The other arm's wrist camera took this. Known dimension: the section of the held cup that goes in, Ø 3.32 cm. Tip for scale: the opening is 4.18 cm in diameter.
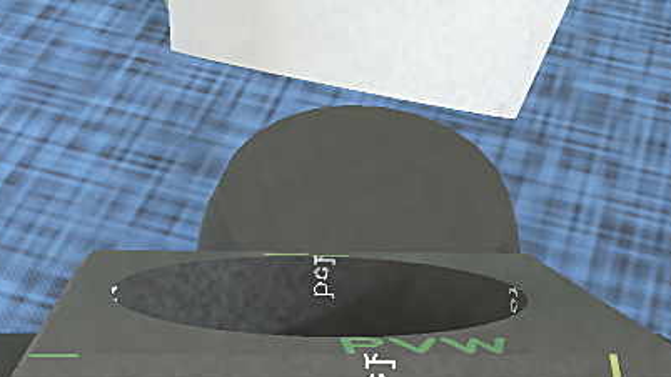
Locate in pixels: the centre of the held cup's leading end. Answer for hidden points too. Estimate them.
(344, 83)
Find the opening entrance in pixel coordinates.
(319, 290)
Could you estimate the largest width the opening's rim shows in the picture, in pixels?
415 px
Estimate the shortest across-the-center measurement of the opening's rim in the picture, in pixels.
80 px
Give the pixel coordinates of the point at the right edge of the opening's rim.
(525, 294)
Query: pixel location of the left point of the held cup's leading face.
(173, 49)
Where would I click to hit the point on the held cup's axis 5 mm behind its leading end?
(354, 29)
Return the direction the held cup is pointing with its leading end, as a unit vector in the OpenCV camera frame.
[-0.19, 0.94, 0.29]
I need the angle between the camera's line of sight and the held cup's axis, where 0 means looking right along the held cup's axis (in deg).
89°
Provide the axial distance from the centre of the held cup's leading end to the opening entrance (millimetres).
20.2 mm
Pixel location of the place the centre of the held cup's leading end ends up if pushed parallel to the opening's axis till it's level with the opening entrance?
(339, 292)
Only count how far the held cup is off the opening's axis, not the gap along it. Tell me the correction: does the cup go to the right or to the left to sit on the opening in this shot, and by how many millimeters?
To the left, 2.0 millimeters
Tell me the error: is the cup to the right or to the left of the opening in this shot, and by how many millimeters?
To the right, 2.0 millimeters
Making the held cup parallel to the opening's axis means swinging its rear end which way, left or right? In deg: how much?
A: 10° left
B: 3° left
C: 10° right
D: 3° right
A
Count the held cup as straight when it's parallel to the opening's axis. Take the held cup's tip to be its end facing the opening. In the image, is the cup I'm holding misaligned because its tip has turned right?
No
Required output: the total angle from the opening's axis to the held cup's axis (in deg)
10°
